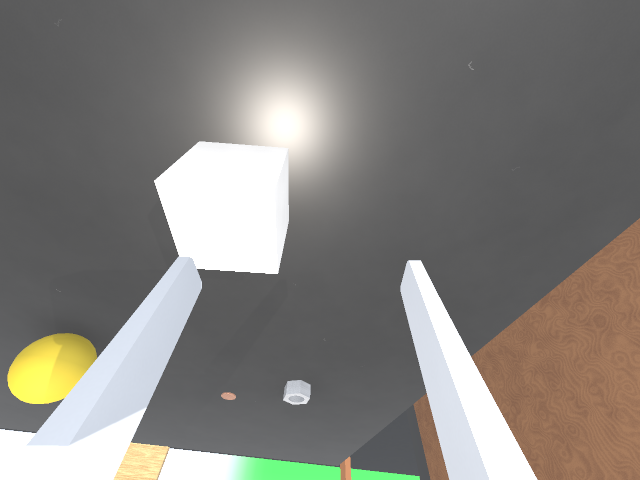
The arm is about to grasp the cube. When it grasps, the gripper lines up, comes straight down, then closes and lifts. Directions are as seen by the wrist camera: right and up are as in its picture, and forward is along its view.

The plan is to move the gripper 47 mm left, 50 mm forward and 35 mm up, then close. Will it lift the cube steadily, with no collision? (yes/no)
yes

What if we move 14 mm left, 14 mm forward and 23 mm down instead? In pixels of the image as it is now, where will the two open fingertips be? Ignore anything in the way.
[181, 319] and [363, 322]

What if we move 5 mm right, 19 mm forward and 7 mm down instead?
[225, 280] and [401, 283]
